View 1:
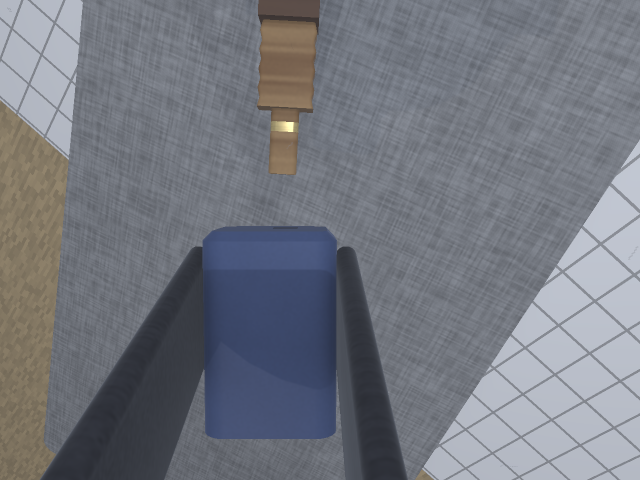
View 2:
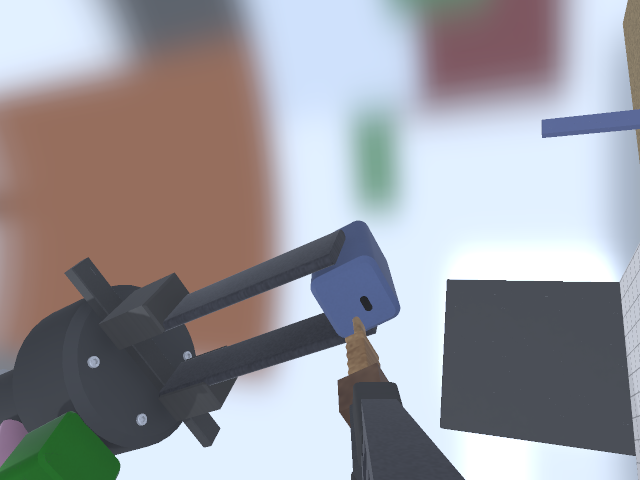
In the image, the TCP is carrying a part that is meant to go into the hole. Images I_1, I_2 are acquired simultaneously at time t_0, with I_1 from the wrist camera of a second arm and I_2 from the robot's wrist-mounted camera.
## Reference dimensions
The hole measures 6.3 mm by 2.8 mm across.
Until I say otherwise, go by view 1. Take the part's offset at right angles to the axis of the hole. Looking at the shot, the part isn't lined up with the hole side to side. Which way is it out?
Left

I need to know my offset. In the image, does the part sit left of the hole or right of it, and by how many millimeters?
Left of it, 1 mm

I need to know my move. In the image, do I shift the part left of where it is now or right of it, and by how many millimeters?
Right of it, 1 mm

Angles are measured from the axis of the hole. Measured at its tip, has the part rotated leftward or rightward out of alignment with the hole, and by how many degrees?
Leftward, 3°

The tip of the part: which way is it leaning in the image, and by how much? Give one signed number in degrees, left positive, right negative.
3°

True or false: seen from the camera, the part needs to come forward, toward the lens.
False
